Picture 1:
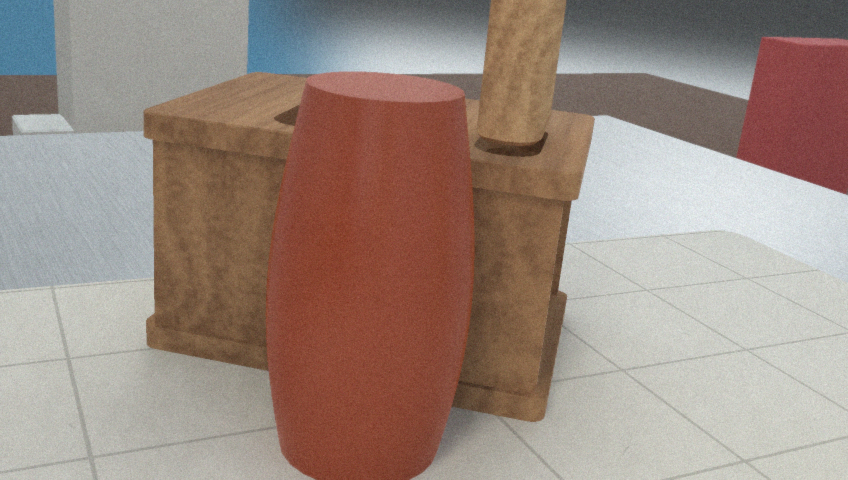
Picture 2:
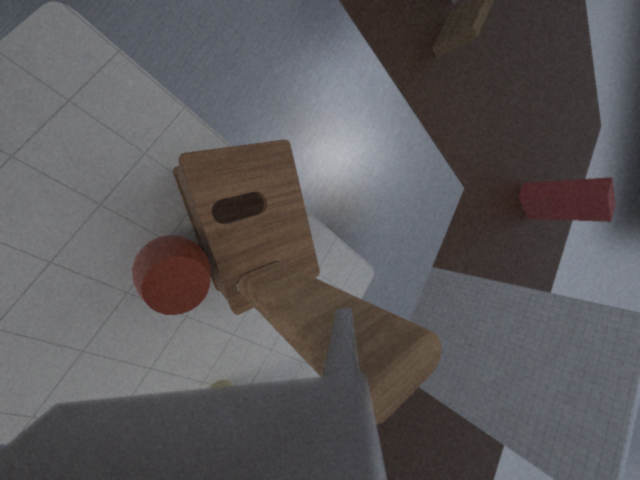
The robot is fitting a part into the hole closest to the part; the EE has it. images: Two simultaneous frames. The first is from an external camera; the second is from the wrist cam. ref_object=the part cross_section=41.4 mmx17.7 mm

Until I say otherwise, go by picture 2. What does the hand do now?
It's lined up and straight, so push it straight in.
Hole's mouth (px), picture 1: (512, 139)
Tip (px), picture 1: (513, 129)
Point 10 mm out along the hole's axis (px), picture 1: (517, 104)
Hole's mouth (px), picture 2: (262, 277)
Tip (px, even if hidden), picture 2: (263, 278)
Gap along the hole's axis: 2.7 mm
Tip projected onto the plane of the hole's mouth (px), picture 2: (262, 277)
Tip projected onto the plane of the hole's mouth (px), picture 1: (512, 139)
